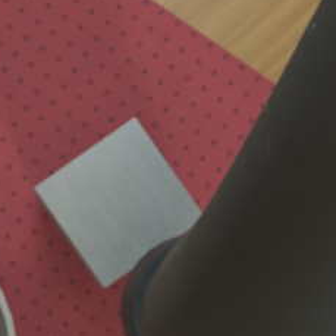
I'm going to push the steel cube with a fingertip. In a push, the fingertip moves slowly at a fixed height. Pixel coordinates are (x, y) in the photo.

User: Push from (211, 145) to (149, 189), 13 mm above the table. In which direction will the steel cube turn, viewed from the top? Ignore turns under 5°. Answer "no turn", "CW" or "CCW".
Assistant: no turn
